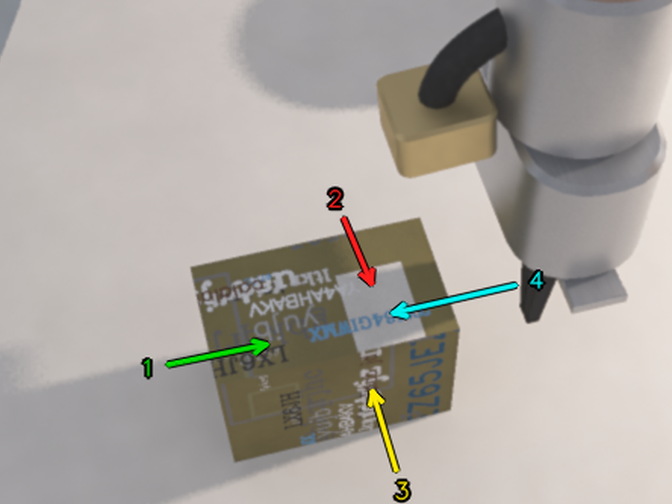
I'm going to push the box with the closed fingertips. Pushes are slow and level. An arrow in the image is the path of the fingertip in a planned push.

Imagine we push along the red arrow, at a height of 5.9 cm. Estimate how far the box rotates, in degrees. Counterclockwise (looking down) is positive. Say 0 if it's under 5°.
-19
